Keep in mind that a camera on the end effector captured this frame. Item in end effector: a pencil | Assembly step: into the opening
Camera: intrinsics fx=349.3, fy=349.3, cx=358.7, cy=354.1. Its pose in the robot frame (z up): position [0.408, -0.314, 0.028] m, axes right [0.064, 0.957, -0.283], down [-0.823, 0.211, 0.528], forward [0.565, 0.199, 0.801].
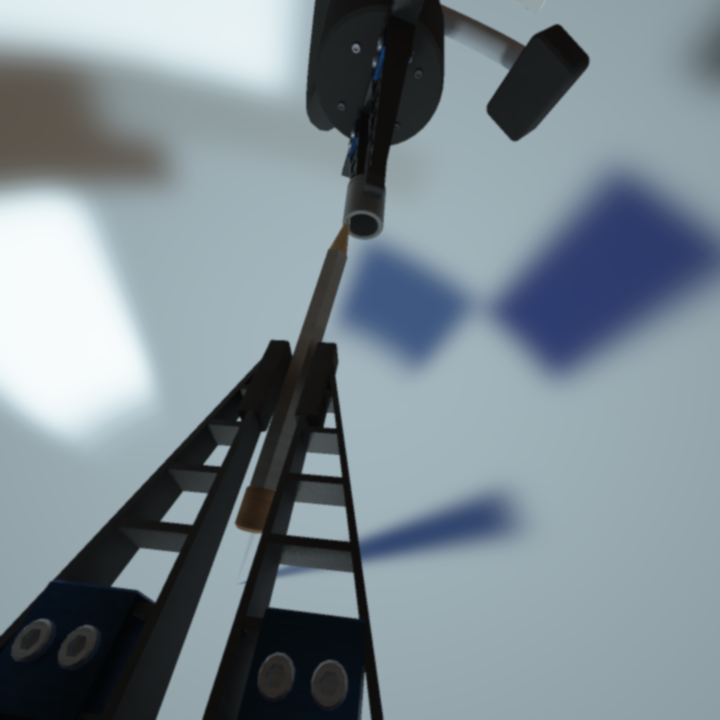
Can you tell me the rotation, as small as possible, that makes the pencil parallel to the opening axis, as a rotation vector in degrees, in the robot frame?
[-2, -3, -8]

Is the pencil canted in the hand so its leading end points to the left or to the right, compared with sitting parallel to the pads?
Right

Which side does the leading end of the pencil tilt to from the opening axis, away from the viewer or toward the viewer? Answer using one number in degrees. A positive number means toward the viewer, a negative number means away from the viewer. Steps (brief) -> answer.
Leading end at (349, 217)
50 mm back along its center line: (315, 323)
If it were straight, that would be at (335, 326)
The difference has a component of 1.5 px away from the viewer
At about 1.28 px/mm, that's 1.5 / 1.28 = 1.2 mm
Its tail end leans asin(1.2 / 50) = 1° that way, so its leading end points toward the viewer
Answer: 1

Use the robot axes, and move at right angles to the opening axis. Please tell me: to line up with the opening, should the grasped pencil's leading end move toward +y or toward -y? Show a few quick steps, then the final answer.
Move to the right ≈ 6.6 mm, along [0.00, 0.98, -0.18]
Move away from the viewer ≈ 27.8 mm, along [0.21, 0.18, 0.96]
y: 6.6 × 0.98 + 27.8 × 0.18 = 11.5 mm
Answer: +y

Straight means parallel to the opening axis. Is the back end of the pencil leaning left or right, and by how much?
Left, 8°

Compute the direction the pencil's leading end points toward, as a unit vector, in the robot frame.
[0.96, 0.10, -0.25]

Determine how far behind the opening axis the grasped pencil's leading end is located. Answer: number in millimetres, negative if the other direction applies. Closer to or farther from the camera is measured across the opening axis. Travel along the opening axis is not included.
-27.8

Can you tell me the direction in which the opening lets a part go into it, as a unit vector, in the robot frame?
[0.98, -0.03, -0.20]

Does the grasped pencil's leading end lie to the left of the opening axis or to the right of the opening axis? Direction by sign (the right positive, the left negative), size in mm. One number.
-6.6

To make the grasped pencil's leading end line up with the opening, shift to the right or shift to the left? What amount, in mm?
Right, 6.6 mm
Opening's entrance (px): (362, 226)
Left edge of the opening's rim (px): (347, 224)
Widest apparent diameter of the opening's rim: 31 px
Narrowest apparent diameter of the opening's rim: 22 px
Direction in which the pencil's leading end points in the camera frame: [0.23, -0.90, 0.36]
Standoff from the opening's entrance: 22.1 mm
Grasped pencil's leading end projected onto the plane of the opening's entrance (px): (354, 178)
